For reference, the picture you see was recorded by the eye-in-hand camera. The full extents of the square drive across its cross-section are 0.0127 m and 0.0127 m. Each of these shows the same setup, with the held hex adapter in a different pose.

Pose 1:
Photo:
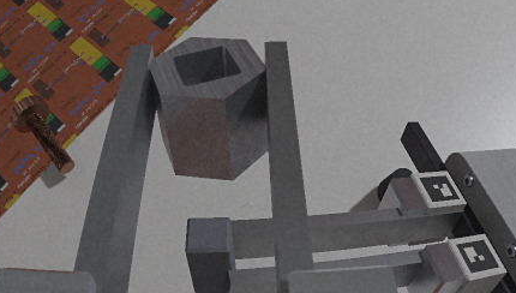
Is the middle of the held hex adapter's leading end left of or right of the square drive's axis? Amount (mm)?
right, 5.2 mm
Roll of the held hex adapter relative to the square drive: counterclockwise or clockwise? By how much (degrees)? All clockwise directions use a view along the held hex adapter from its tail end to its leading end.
counterclockwise, 19°
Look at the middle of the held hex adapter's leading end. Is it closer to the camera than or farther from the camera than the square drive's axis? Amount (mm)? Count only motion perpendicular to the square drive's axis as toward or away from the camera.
farther, 3.4 mm
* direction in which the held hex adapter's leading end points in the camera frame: [0.02, 0.82, 0.57]

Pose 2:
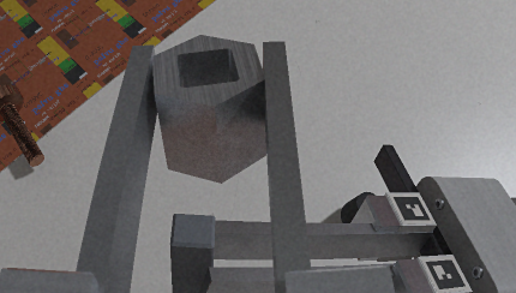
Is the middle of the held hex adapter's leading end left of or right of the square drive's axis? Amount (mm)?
right, 4.7 mm
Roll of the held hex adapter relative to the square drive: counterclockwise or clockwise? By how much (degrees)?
counterclockwise, 10°
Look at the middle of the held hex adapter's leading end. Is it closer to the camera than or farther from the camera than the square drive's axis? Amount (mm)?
farther, 0.6 mm
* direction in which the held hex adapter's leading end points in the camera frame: [-0.01, 0.80, 0.61]

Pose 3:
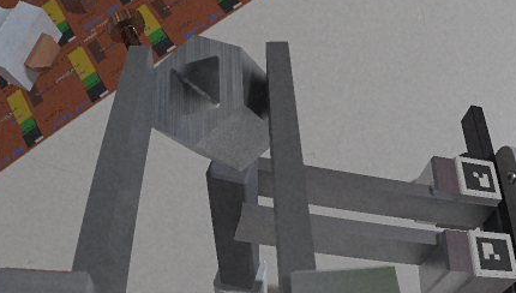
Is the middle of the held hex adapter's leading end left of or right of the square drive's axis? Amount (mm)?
right, 2.5 mm
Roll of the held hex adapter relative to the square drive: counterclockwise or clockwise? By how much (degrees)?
counterclockwise, 14°
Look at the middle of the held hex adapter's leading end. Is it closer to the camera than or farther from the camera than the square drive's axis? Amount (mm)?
closer, 3.9 mm
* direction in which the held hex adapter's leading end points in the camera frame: [0.36, 0.39, 0.85]

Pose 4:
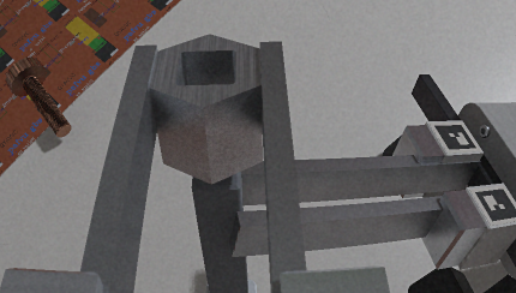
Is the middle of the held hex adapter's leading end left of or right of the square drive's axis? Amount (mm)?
0.0 mm
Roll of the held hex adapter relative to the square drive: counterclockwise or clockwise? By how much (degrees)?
0°
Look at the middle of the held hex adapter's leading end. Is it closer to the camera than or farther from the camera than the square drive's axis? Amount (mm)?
0.0 mm
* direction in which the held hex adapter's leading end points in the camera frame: [-0.01, 0.80, 0.61]

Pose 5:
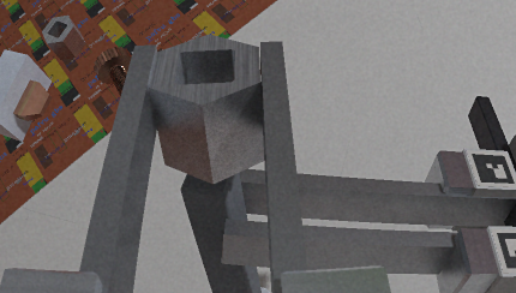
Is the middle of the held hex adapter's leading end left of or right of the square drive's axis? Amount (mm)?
right, 3.3 mm
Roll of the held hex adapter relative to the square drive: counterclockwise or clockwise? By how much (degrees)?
counterclockwise, 14°
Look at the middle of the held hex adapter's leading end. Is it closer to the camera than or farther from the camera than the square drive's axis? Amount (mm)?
farther, 0.3 mm
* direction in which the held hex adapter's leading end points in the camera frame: [0.01, 0.81, 0.59]

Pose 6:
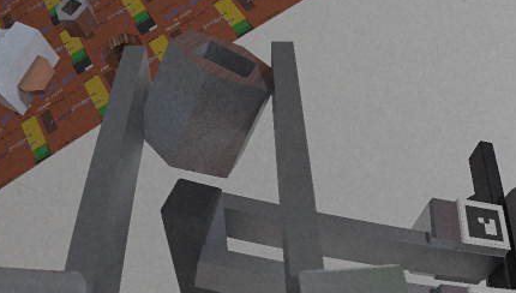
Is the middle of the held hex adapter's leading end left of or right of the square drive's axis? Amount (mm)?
right, 1.8 mm
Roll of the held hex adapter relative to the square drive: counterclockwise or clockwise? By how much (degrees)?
counterclockwise, 1°
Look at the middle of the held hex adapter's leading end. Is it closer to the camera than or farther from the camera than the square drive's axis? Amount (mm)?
farther, 3.6 mm
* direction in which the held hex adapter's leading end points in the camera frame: [-0.41, 0.86, 0.31]

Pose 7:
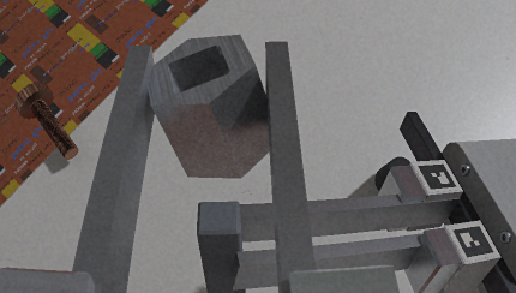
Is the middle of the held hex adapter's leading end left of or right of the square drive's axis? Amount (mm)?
right, 4.7 mm
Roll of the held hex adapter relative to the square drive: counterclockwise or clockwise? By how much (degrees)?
counterclockwise, 14°
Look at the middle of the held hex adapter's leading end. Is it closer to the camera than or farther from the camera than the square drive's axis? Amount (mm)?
closer, 3.1 mm
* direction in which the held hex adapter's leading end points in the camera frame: [0.23, 0.76, 0.60]

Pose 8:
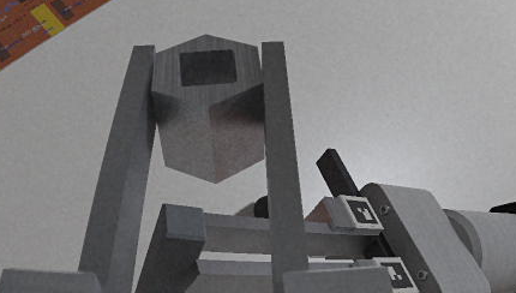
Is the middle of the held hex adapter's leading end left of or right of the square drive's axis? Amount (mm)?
0.0 mm
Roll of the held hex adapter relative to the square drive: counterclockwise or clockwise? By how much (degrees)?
clockwise, 3°
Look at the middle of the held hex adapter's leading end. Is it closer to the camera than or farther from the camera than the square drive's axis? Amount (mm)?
0.0 mm
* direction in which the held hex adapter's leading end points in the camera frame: [-0.01, 0.80, 0.61]
